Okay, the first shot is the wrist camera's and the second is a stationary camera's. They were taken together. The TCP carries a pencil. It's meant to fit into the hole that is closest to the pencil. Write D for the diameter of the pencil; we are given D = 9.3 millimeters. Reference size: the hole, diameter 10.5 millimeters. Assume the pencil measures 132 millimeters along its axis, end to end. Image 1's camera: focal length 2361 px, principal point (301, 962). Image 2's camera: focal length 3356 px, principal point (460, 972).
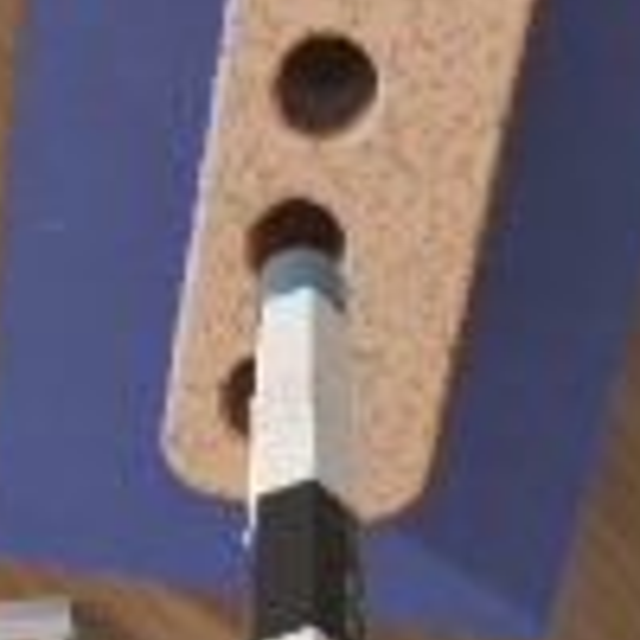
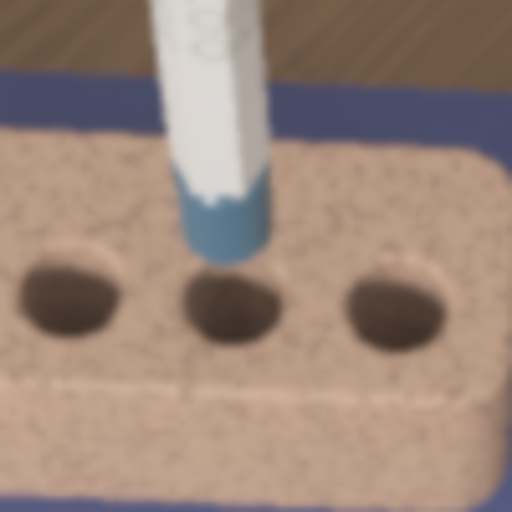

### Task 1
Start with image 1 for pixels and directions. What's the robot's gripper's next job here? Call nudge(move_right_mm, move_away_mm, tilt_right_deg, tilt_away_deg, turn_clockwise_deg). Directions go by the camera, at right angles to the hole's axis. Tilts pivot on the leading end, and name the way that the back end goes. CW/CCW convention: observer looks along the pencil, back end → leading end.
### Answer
nudge(-0.4, -0.2, 0, 0, 0)
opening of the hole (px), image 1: (297, 251)
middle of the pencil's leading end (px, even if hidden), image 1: (302, 290)
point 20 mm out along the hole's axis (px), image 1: (297, 311)
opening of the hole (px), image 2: (233, 296)
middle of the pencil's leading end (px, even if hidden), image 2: (228, 228)
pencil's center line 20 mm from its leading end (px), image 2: (216, 118)
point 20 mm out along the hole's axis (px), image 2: (222, 194)
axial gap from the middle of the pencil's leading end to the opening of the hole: 13 mm
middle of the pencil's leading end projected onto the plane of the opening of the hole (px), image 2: (234, 292)
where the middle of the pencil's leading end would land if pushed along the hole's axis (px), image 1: (301, 253)
